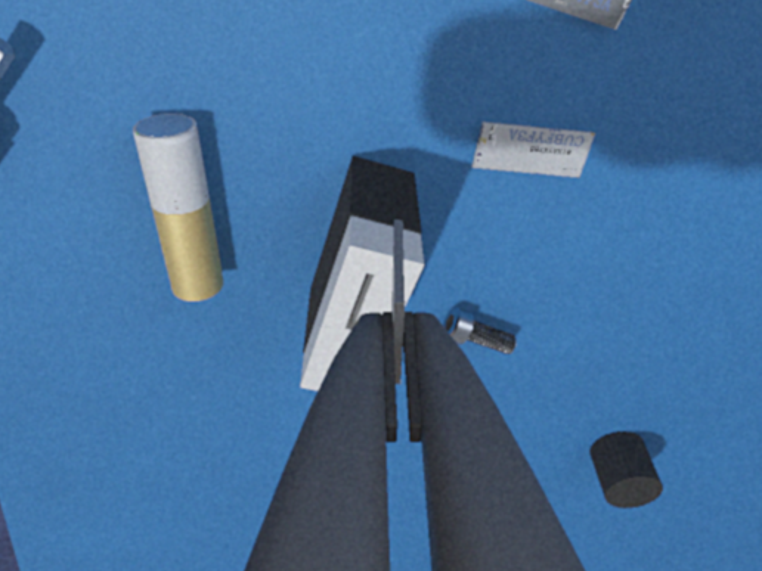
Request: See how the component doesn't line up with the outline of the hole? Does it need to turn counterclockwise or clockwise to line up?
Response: clockwise
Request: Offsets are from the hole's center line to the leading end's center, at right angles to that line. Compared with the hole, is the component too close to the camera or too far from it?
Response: Too close
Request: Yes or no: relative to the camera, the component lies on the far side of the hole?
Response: No
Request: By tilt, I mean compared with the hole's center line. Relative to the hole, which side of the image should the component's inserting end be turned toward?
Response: Left
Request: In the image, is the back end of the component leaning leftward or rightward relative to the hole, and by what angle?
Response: Leftward, 2°
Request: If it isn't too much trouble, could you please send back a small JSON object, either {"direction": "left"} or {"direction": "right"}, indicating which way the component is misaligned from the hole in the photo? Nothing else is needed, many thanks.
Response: {"direction": "right"}
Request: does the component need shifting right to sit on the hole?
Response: no
